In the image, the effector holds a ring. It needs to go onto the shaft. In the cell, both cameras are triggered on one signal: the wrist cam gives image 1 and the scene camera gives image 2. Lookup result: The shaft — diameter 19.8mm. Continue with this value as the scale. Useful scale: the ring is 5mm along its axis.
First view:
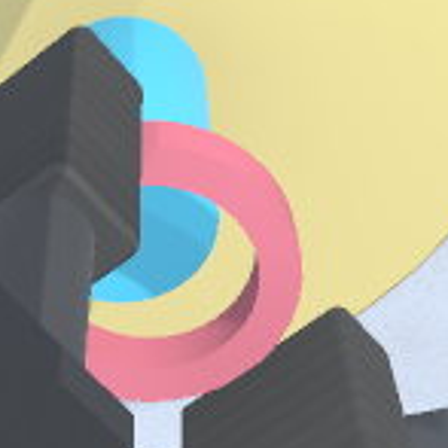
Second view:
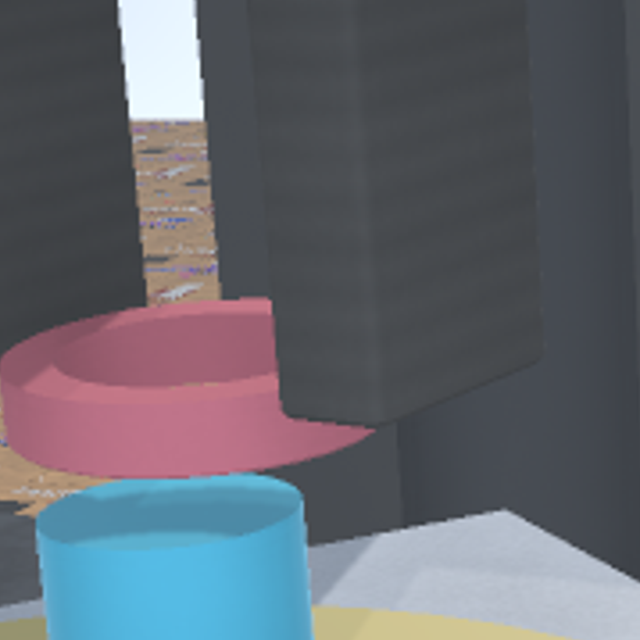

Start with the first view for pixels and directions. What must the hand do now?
Shift the ring 2.9 mm left. Then slide it straight on.
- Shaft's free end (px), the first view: [120, 219]
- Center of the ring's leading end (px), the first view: [149, 251]
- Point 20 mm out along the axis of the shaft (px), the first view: [115, 326]
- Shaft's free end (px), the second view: [168, 509]
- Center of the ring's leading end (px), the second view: [199, 420]
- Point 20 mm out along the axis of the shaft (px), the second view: [142, 240]
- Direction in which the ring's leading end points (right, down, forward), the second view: [0.08, 0.93, 0.35]
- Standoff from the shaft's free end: 6.4 mm
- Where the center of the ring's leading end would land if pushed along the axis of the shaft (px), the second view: [207, 504]
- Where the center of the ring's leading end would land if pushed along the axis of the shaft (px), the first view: [149, 220]
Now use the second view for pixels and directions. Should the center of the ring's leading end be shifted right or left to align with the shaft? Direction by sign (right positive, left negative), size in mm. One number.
-2.9
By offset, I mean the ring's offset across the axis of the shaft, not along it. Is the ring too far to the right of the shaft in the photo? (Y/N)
Y
